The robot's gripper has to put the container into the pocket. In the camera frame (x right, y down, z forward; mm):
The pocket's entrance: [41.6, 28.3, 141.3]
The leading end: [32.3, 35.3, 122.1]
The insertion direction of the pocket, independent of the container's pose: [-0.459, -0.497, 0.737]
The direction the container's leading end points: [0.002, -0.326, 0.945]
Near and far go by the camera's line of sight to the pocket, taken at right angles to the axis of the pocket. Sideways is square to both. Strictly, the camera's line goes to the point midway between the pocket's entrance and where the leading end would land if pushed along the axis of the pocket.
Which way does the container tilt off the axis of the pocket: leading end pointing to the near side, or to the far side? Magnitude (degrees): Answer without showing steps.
Far side, 28.9 deg

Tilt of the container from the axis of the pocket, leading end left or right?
Right

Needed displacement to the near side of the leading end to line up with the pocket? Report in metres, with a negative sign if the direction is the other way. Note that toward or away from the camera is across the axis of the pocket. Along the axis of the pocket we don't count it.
-0.0143

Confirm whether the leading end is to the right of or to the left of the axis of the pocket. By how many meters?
Left, 0.0109 m
